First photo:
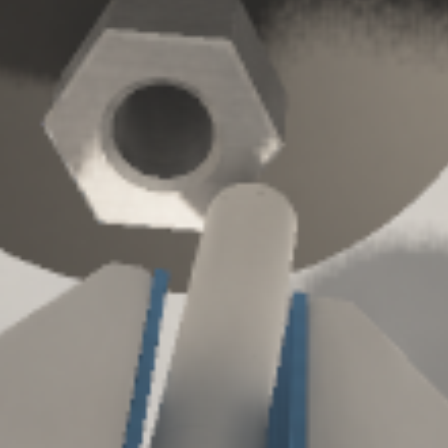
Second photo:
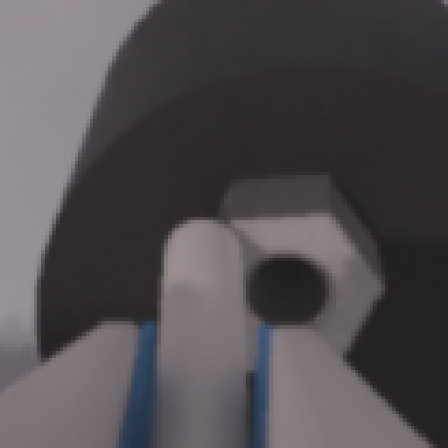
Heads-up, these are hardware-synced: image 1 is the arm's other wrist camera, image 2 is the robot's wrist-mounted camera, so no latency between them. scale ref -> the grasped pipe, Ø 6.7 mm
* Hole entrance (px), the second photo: [287, 296]

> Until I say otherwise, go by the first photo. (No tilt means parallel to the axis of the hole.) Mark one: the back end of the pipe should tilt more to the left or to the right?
right

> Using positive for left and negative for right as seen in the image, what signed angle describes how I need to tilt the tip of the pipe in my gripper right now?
2°
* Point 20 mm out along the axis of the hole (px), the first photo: [130, 264]

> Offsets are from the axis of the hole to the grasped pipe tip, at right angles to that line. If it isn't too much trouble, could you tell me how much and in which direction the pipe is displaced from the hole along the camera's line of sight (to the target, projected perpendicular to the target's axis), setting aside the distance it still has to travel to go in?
5 mm away from the camera

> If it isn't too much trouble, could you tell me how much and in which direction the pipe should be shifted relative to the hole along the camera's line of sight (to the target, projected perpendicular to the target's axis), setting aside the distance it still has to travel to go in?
5 mm toward the camera
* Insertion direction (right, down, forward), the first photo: [0.03, -0.47, 0.88]
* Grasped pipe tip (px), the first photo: [251, 223]
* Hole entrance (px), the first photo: [162, 136]
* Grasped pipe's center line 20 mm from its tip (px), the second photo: [201, 363]

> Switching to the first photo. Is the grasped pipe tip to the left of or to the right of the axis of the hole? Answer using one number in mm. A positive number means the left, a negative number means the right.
-7

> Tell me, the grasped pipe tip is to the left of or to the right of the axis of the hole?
Right
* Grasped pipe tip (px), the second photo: [203, 255]

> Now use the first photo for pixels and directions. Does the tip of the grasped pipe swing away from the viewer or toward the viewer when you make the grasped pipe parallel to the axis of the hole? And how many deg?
1° away
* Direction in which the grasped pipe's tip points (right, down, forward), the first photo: [0.07, -0.48, 0.87]
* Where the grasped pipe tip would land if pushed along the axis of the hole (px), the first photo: [252, 213]
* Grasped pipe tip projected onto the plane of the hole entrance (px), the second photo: [204, 246]
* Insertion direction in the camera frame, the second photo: [0.00, -0.46, 0.89]
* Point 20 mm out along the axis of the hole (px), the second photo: [290, 411]

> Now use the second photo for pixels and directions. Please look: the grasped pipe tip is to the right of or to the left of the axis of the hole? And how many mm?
8 mm left

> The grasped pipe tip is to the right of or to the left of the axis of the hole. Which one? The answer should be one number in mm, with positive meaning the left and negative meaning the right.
8
